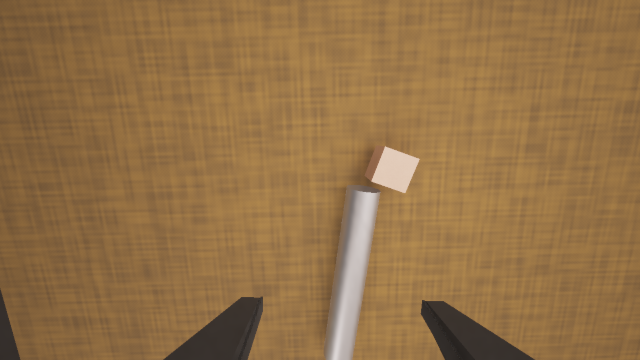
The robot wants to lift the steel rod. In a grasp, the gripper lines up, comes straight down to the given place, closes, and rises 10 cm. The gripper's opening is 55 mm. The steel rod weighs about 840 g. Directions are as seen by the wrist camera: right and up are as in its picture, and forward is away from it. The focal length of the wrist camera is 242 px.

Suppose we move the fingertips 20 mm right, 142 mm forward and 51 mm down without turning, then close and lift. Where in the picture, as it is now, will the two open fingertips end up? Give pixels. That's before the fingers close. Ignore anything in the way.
(320, 280) and (379, 281)

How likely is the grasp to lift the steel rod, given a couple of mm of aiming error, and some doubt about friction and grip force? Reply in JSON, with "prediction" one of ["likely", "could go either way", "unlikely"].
{"prediction": "likely"}
